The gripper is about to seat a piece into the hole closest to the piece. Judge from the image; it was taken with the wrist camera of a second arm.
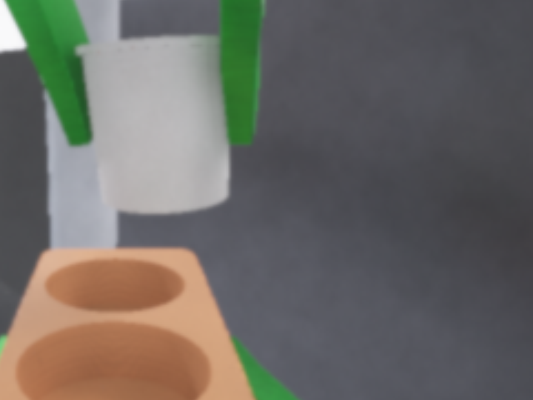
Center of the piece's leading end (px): [164, 194]
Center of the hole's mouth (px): [114, 282]
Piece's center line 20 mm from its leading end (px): [160, 121]
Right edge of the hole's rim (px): [185, 282]
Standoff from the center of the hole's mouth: 26.5 mm
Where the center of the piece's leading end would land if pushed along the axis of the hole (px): [162, 285]
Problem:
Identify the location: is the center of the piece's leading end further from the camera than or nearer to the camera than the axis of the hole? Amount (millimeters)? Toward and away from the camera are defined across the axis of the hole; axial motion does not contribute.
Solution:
2.1 mm nearer
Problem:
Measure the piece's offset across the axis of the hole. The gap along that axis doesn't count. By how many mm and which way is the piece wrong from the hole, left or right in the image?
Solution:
13.7 mm right
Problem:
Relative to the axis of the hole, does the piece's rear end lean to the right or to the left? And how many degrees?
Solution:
4.4° left
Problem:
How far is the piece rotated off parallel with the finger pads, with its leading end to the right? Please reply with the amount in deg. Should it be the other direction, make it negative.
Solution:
0.0
